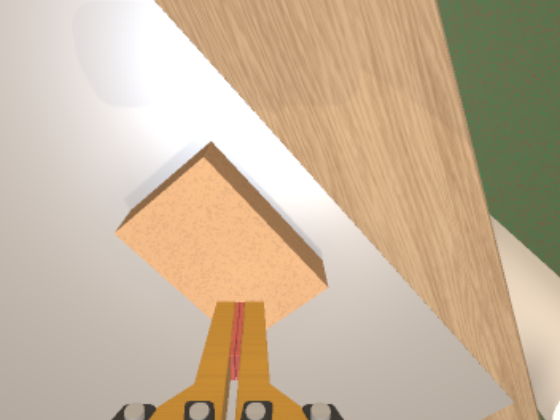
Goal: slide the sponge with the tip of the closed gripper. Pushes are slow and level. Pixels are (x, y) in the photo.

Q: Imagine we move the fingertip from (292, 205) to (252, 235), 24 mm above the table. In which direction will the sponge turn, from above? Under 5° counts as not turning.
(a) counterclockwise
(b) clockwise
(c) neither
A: c
